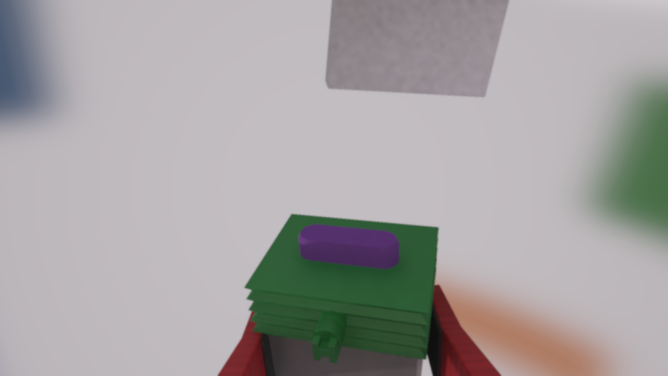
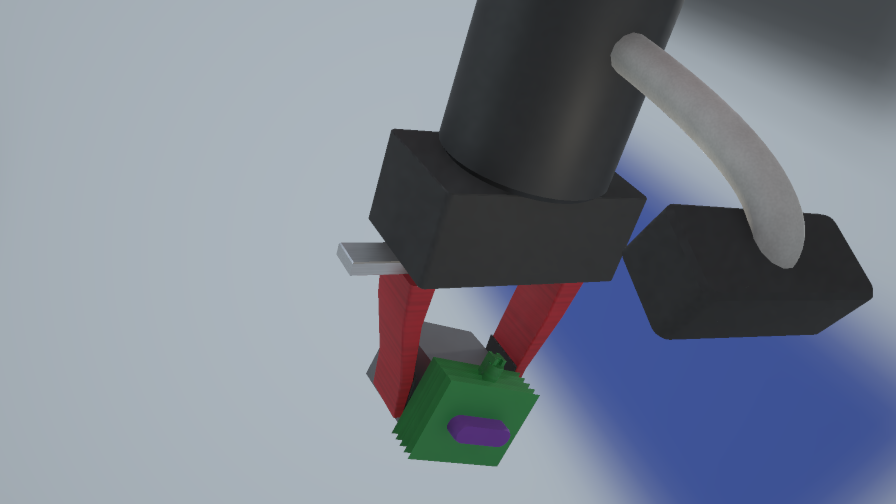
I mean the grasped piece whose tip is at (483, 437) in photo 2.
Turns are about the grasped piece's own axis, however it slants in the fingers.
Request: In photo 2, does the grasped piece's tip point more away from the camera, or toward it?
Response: toward
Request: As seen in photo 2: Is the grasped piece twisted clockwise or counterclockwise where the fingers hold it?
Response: clockwise
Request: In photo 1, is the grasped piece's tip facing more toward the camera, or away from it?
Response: toward
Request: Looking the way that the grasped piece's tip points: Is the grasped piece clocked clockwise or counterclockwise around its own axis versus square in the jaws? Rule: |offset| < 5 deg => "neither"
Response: counterclockwise
